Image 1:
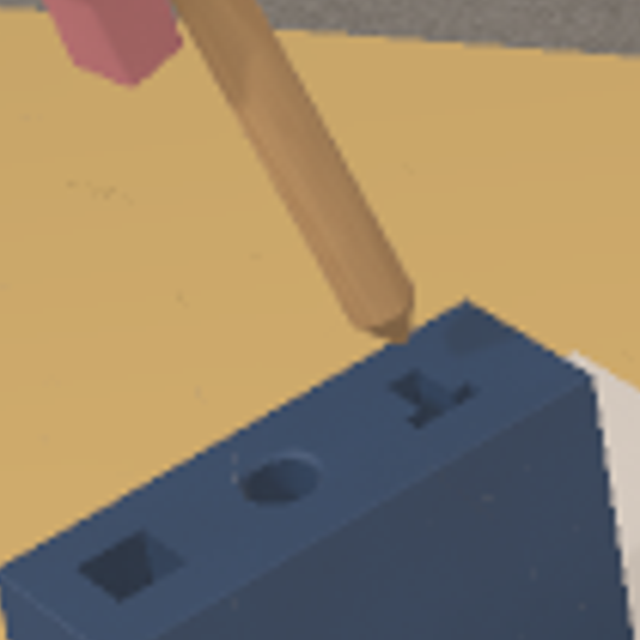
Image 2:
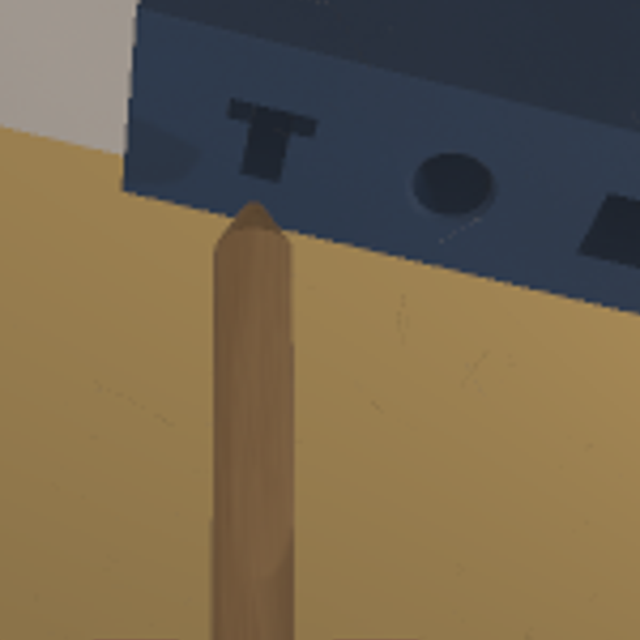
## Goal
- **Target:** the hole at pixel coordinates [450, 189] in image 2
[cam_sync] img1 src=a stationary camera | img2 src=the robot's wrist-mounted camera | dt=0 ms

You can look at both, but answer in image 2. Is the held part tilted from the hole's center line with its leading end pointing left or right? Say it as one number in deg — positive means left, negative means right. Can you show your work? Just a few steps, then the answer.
Leading end at (253, 207)
50 mm back along its center line: (253, 617)
If it were straight, that would be at (174, 563)
The difference has a component of 80.4 px right
At about 9.51 px/mm, that's 80.4 / 9.51 = 8.5 mm
Its rear end leans asin(8.5 / 50) = 10° that way, so its leading end points left
Answer: +10
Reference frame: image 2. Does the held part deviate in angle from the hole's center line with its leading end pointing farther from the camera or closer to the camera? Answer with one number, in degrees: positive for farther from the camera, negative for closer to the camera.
-15
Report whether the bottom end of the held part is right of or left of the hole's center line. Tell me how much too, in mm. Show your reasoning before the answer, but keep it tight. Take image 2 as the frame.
Leading end at (253, 207), hole at (450, 189)
Gap along the axis ≈ 6.9 mm
Pushed straight in, it lands at (262, 166)
Its miss has a component of 189.4 px left
Scale that way ≈ 8.3 px/mm
Offset = 189.4 / 8.3 = 22.8 mm
Answer: Left, 22.8 mm
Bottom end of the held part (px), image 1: (401, 339)
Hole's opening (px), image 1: (281, 477)
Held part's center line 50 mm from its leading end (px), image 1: (226, 24)
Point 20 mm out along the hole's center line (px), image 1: (256, 346)
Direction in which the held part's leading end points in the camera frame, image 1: [0.40, 0.85, 0.34]
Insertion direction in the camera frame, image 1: [0.11, 0.90, 0.42]
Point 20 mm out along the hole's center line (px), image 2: (435, 315)
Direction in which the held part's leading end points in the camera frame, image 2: [0.00, -0.98, 0.22]
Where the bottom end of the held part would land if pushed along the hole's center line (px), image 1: (409, 384)
